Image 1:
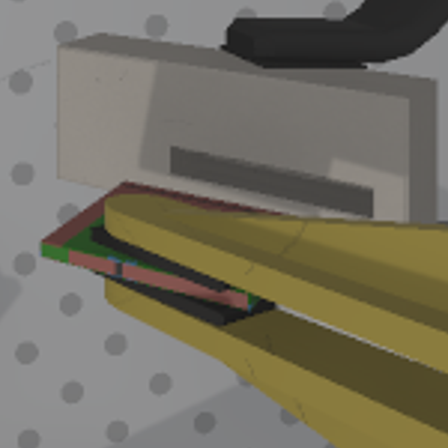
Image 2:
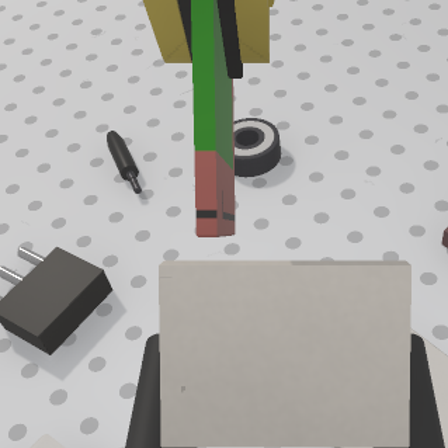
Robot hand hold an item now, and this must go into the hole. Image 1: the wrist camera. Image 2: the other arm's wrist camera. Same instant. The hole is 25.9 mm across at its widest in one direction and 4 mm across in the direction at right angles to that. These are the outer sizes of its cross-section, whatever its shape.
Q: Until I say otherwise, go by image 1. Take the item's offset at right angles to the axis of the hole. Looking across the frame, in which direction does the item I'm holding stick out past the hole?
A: To the left.
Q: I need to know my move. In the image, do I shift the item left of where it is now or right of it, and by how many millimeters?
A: Right of it, 5.5 mm
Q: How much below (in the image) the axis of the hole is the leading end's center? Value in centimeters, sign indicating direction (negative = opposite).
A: 0.39
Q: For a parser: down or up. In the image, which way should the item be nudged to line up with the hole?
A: up
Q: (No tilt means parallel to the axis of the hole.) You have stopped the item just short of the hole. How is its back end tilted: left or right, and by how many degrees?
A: Right, 5°
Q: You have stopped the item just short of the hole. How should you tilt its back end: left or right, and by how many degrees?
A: Left, 5°
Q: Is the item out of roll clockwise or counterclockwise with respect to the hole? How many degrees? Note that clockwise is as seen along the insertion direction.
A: 0 degrees
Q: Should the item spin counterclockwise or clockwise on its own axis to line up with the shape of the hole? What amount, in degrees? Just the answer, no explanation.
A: 0 degrees
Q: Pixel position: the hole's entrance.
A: (265, 181)
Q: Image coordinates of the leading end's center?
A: (213, 205)
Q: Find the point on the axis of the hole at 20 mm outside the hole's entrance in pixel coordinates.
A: (211, 215)
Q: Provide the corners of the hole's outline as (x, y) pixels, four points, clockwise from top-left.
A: (169, 147), (372, 189), (372, 219), (169, 174)
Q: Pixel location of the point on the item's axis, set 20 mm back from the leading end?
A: (169, 245)
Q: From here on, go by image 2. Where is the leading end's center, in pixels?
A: (218, 236)
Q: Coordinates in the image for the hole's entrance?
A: (249, 266)
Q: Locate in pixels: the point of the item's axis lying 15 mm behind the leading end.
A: (216, 103)
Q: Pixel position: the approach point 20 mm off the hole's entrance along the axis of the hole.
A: (248, 79)
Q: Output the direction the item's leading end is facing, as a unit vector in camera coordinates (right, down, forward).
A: [0.00, 0.99, 0.16]
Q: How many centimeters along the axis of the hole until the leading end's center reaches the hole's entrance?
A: 0.37 cm
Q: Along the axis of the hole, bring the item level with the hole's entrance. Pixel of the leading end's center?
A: (219, 267)
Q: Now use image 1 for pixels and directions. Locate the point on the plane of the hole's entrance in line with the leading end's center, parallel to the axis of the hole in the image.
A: (222, 199)
